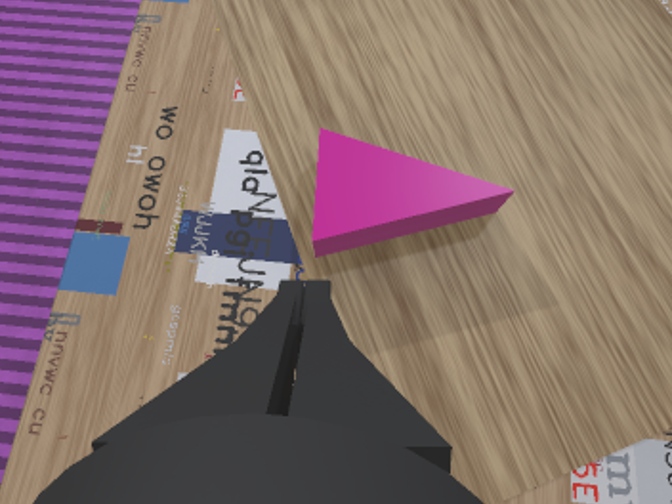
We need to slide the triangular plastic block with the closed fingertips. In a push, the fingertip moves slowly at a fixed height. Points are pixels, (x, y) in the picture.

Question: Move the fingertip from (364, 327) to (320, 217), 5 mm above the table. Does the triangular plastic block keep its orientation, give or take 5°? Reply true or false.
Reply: false
